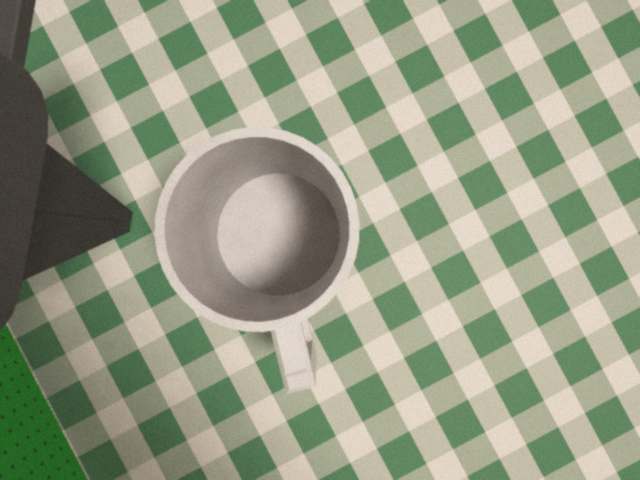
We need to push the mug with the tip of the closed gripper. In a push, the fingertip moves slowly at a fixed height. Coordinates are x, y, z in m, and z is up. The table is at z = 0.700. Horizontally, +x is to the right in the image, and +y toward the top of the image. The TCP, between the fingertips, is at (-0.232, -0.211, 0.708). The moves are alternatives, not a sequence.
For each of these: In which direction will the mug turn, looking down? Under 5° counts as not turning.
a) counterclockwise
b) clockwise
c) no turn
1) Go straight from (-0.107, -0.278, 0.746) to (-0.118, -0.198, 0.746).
a
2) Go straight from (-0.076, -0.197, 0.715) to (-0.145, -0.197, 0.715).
a
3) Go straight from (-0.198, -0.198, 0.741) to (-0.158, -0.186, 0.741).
b
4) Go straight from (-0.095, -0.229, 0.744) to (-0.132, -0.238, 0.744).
b
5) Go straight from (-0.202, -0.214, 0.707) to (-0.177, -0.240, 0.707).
a
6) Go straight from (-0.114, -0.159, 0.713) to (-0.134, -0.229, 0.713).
b
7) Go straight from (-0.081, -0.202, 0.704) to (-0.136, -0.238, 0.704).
b
